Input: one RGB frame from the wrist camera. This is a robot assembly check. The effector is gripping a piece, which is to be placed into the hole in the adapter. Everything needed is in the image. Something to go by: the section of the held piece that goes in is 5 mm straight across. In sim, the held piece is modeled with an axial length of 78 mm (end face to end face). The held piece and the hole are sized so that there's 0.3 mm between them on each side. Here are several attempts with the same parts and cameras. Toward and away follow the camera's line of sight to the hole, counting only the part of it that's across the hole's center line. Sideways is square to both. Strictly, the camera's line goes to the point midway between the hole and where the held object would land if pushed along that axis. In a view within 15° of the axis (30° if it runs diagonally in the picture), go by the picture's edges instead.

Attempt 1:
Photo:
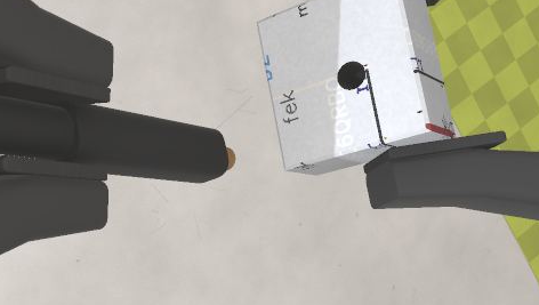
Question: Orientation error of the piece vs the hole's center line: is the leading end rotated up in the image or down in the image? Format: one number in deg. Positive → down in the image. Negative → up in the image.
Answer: 0
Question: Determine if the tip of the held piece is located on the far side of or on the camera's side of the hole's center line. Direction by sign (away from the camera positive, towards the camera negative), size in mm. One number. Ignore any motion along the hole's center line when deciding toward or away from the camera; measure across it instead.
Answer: +18.4
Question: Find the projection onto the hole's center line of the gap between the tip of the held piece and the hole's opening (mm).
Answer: 5.2 mm

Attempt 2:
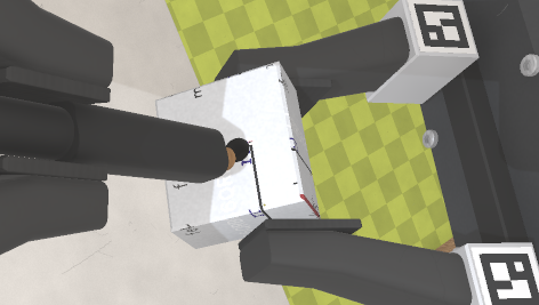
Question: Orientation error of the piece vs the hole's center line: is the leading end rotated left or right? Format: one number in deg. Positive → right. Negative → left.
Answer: +14
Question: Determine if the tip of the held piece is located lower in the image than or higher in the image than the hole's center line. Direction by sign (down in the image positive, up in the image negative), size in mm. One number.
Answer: +3.5
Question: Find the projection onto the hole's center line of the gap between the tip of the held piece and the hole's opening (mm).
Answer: 4.6 mm

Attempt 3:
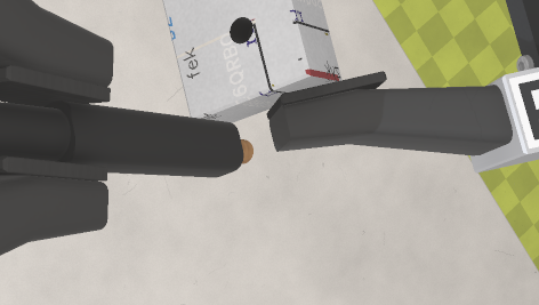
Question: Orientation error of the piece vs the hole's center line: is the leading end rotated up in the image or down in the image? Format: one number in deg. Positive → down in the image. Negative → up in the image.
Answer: +1
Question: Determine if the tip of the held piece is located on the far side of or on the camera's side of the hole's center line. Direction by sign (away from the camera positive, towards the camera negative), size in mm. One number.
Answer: -8.8
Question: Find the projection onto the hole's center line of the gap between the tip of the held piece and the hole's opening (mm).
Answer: 5.6 mm

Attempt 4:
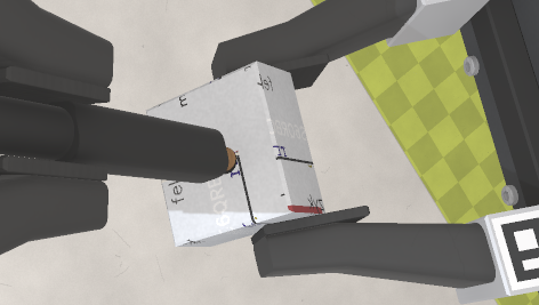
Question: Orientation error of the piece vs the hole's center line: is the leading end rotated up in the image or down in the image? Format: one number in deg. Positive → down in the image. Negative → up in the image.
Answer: 0
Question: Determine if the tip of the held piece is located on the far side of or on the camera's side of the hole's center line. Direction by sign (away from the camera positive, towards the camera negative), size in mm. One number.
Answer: -1.3
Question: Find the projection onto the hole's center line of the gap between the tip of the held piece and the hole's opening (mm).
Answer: 2.3 mm

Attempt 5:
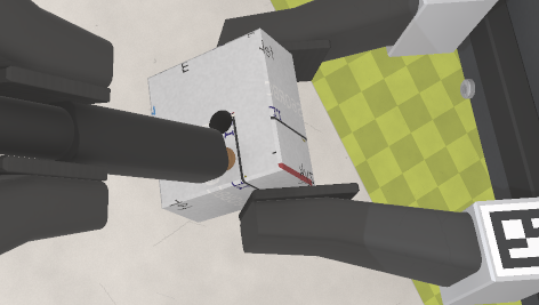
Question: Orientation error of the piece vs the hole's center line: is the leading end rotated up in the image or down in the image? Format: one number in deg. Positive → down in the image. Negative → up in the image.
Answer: -10
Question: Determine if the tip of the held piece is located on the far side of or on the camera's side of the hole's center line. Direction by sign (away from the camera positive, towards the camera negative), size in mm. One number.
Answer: -6.5
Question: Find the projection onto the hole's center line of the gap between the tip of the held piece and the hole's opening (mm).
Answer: 0.9 mm

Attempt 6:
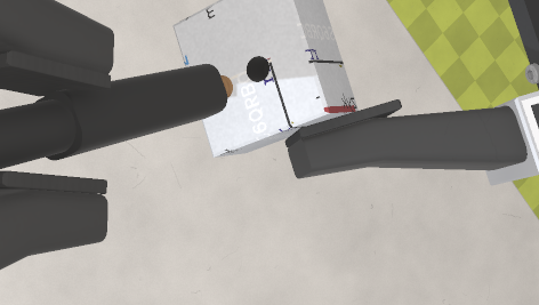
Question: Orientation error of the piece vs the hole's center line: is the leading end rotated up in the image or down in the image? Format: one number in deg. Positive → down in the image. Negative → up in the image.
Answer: -6
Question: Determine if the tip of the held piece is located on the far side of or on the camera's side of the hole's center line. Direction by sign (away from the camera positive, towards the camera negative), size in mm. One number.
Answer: +1.3
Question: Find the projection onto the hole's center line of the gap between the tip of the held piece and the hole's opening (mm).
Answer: 12.2 mm

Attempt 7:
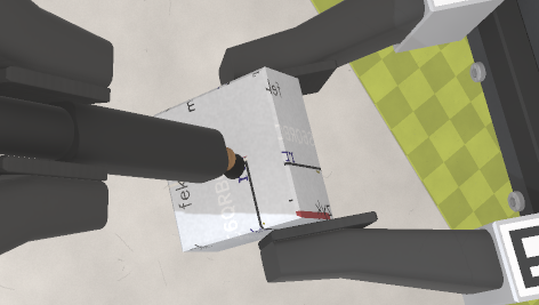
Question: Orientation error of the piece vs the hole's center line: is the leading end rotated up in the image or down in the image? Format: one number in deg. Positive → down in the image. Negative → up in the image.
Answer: 0
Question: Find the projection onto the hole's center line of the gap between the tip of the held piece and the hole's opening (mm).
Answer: 3.6 mm

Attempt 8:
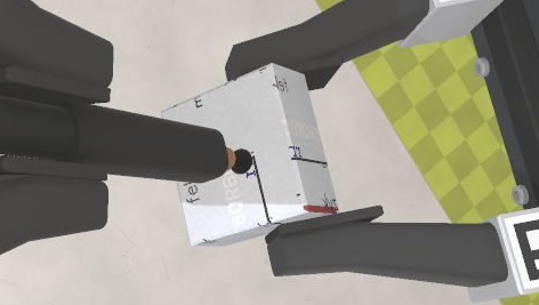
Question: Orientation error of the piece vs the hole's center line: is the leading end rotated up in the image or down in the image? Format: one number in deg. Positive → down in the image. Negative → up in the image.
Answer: 0
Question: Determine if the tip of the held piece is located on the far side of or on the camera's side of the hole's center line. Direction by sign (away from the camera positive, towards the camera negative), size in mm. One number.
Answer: 0.0
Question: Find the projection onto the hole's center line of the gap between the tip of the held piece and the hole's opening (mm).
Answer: 6.4 mm
